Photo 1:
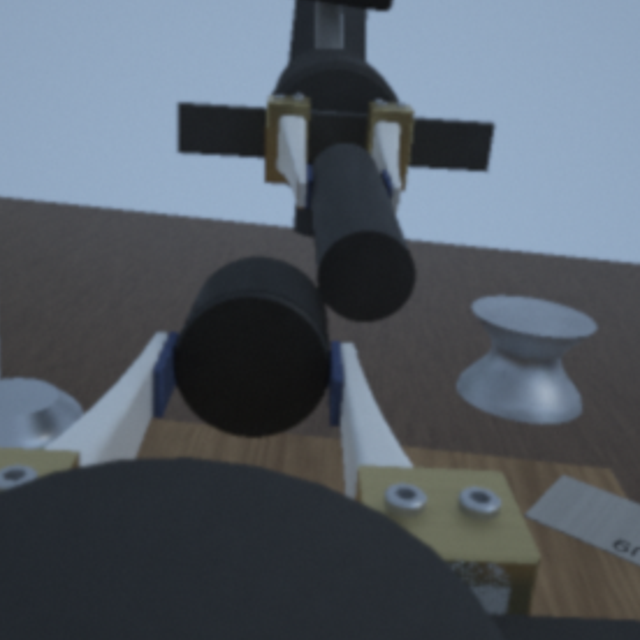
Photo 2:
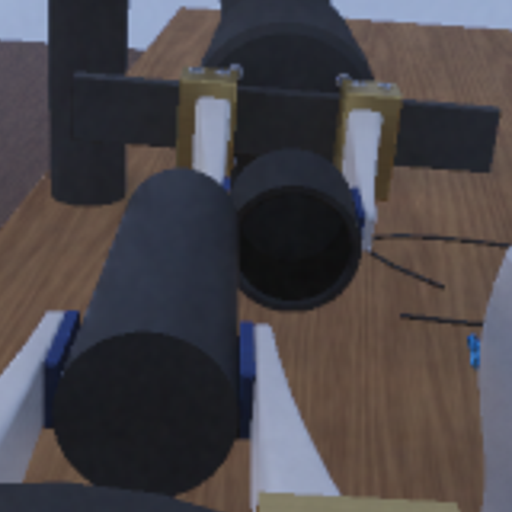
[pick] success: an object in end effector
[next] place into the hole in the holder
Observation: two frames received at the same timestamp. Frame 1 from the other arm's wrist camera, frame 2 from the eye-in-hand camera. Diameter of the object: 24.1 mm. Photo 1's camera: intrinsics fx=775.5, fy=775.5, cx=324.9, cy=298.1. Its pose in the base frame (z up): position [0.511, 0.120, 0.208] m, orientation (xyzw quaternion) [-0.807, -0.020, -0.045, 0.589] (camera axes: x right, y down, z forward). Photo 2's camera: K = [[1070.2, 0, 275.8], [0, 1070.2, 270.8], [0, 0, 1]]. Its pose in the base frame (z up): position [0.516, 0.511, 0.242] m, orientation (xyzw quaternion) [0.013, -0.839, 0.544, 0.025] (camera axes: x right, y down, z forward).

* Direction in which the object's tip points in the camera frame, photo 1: [0.03, 0.40, -0.91]

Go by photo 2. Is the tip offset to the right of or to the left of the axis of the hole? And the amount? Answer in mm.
Left, 25 mm

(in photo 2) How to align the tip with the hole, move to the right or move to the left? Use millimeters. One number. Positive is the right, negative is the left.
25
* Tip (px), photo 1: (366, 277)
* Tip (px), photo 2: (181, 223)
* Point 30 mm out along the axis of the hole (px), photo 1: (266, 284)
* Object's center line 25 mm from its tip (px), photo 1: (358, 242)
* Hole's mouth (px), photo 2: (292, 250)
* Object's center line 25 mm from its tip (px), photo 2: (174, 259)
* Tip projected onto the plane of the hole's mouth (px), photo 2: (185, 205)
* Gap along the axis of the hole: 11 mm

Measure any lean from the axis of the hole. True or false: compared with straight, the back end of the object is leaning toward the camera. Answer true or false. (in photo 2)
true

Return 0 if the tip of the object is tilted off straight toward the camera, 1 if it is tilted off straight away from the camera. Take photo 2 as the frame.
1

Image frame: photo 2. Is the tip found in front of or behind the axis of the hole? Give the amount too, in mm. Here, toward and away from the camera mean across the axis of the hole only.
In front, 9 mm

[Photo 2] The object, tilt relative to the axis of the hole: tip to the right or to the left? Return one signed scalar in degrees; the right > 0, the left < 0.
-1

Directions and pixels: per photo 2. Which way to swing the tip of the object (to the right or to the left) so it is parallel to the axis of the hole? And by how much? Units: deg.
Right, 1°
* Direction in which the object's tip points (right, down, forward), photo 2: [-0.03, -0.31, 0.95]
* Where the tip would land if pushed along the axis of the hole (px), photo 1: (370, 291)
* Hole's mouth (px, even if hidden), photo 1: (260, 321)
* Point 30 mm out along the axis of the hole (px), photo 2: (295, 309)
